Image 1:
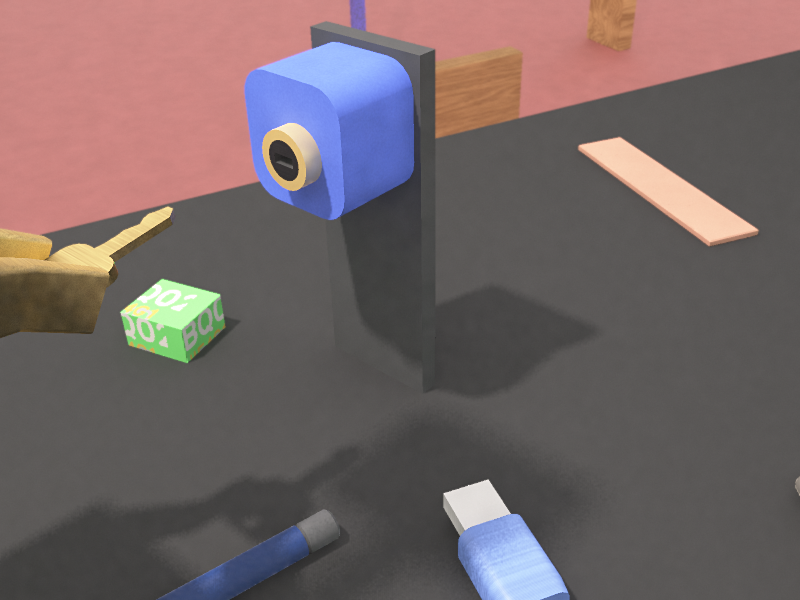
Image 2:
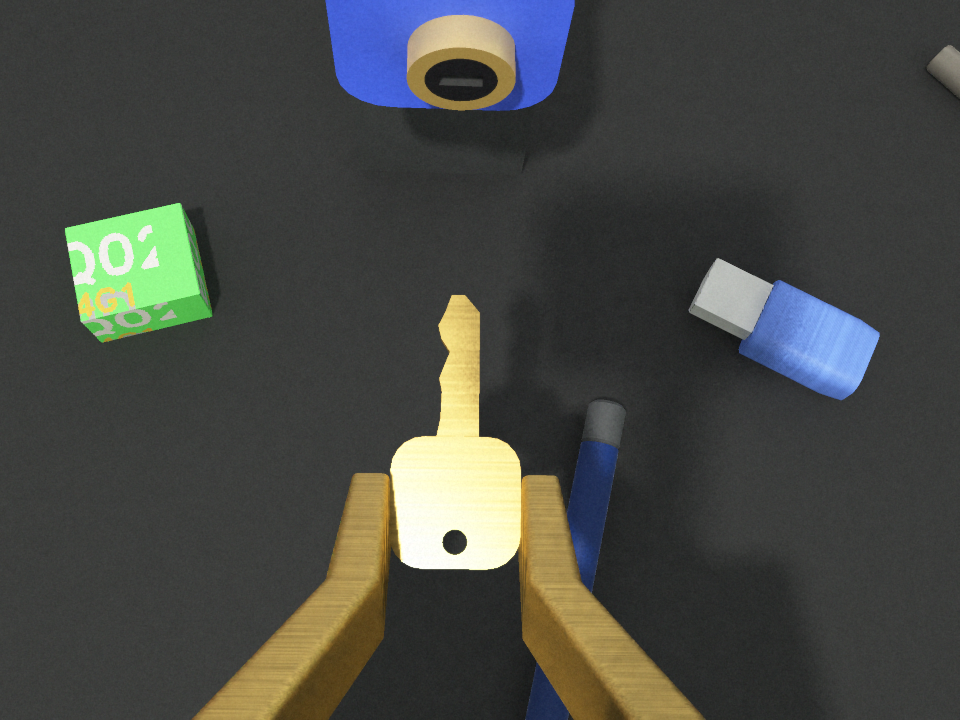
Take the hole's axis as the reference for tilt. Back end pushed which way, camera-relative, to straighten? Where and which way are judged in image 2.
Toward the camera.
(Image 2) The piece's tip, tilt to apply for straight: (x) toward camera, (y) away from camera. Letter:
y
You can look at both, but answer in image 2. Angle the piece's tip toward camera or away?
away
